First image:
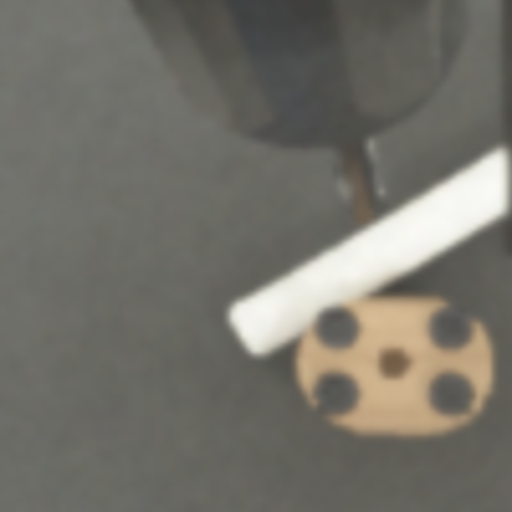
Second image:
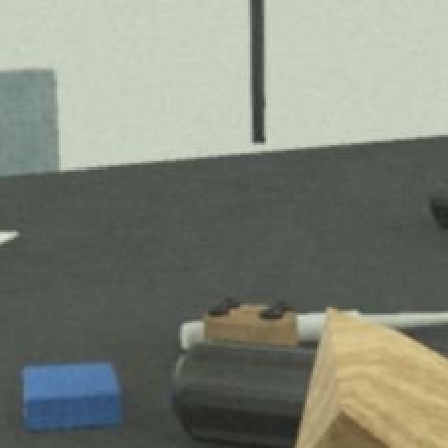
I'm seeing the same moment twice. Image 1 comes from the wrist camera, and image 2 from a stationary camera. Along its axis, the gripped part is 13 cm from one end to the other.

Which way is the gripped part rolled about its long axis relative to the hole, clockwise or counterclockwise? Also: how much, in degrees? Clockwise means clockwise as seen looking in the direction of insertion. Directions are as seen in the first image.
Can't tell exactly from this view: somewhere between 32 degrees clockwise and 8 degrees counterclockwise. A closer look or another angle would help.
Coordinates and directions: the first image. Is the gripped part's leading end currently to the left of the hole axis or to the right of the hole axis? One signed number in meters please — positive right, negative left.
-0.0008
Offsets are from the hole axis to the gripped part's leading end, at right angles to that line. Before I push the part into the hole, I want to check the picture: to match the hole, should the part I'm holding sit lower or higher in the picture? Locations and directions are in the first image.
lower
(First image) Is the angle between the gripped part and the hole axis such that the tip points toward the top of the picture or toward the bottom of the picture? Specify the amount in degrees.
up, 1 degree
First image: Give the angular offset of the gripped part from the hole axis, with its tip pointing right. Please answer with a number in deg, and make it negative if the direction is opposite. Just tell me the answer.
-1
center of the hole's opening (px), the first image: [393, 362]
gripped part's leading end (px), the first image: [367, 210]
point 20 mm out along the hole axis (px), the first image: [384, 345]
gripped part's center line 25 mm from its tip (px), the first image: [353, 160]
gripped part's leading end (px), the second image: [258, 143]
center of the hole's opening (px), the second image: [249, 311]
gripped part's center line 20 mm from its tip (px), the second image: [257, 72]
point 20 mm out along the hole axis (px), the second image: [248, 240]
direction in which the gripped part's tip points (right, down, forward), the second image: [0.02, 0.99, 0.15]
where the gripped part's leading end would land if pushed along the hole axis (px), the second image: [262, 302]
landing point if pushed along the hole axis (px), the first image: [389, 275]
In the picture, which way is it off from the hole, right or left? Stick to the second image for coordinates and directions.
right
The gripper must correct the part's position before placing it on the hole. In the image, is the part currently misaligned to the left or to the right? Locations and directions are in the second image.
To the right
